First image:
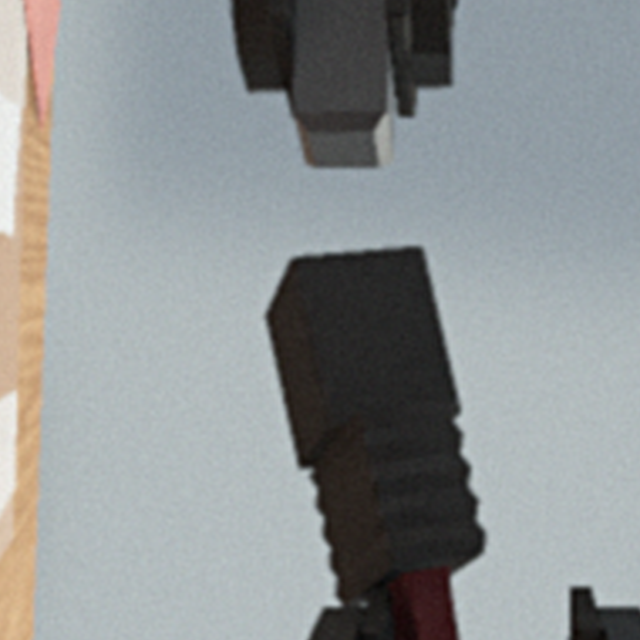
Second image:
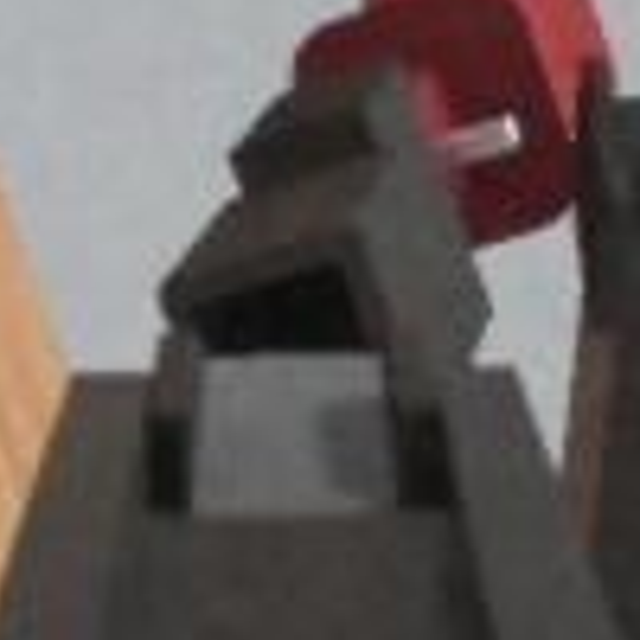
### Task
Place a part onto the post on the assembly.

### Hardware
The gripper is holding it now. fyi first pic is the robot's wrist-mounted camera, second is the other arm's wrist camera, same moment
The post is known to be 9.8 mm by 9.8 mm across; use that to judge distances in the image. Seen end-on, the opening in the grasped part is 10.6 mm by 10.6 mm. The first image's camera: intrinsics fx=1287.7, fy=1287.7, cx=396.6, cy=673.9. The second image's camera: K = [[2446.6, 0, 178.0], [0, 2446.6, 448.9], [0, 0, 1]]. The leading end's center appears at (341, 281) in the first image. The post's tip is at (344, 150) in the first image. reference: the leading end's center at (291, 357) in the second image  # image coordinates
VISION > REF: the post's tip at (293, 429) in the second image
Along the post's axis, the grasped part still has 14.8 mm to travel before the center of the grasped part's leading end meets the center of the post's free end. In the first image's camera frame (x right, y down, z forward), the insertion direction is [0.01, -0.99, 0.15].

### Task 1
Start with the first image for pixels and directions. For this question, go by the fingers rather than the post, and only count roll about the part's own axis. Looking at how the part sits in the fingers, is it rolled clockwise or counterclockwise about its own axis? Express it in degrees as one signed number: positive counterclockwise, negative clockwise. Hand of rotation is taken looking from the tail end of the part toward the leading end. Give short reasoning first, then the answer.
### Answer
Across its leading end, its midline runs from (275, 287) to (405, 275)
Square in the fingers, that would run from (274, 297) to (408, 264)
So it's rolled about 21° clockwise
=> -21
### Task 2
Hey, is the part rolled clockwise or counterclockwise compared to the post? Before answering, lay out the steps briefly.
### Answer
Across its leading end, its midline runs from (275, 287) to (405, 275)
Matched to the post, that would run from (274, 297) to (408, 264)
So it's rolled about 20° clockwise
=> clockwise
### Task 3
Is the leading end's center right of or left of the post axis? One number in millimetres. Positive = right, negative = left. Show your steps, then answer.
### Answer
Leading end at (341, 281), post at (344, 150)
Gap along the axis ≈ 14.8 mm
Pushed straight on, it lands at (344, 150)
Its miss has a component of 0.6 px left
Scale that way ≈ 9.42 px/mm
Offset = 0.6 / 9.42 = 0.1 mm
=> -0.1
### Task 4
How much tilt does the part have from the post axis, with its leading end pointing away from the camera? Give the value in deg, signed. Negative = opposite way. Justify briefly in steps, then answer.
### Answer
If it were straight, the part would be seen about 64° from end-on
It's seen about 68° from end-on
Its tail end leans 68 - 64 = 4° farther from the camera, so its leading end points closer to the camera
=> -4
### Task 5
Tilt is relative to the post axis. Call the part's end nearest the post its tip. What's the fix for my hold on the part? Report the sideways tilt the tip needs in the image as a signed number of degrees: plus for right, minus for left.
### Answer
13°
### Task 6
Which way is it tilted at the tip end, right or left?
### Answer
left
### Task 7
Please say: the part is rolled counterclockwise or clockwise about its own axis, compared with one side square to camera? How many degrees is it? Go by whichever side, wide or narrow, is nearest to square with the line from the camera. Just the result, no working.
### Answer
clockwise, 20°
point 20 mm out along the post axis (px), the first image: (341, 328)
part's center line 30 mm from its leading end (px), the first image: (404, 557)
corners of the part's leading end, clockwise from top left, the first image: (289, 254), (426, 243), (386, 303), (262, 316)
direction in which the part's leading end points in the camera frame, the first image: [-0.22, -0.97, 0.09]
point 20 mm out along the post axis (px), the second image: (292, 332)
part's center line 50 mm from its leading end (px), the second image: (427, 137)
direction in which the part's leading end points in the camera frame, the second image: [-0.26, 0.39, -0.88]
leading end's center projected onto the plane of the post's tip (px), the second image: (292, 431)
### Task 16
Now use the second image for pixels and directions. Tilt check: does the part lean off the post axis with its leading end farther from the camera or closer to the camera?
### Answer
farther
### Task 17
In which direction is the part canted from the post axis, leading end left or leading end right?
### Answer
left
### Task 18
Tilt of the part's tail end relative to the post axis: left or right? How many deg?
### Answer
right, 13°
